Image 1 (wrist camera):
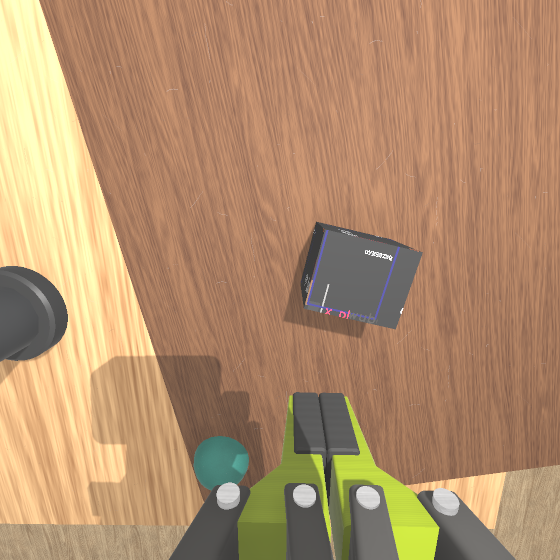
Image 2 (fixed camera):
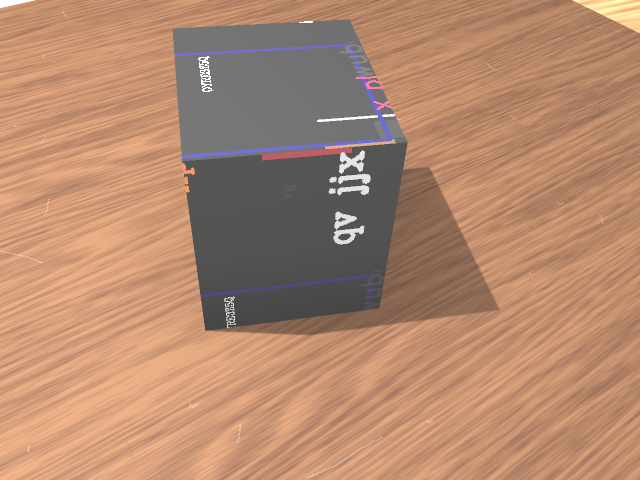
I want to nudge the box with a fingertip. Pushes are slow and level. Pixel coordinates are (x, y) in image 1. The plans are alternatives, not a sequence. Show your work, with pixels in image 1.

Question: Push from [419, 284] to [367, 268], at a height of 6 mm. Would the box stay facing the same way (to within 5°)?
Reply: Center of mass: [352, 270]
Looking along the push, its line passes 1 mm right of the center of mass.
That leaves almost no lever to turn it.
Answer: Yes

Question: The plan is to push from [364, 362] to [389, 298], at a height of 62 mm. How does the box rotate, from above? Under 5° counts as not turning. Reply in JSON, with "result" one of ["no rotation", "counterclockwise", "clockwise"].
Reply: Center of mass: [352, 270]
Looking along the push, its line passes 26 mm right of the center of mass.
Pushing on the right turns it counterclockwise.
Answer: {"result": "counterclockwise"}
